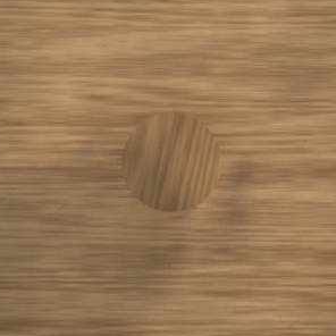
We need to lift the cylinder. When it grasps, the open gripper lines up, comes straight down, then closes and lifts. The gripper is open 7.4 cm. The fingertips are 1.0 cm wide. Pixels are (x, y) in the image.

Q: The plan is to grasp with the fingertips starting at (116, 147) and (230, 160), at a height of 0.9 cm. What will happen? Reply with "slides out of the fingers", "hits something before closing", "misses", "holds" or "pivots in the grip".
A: holds
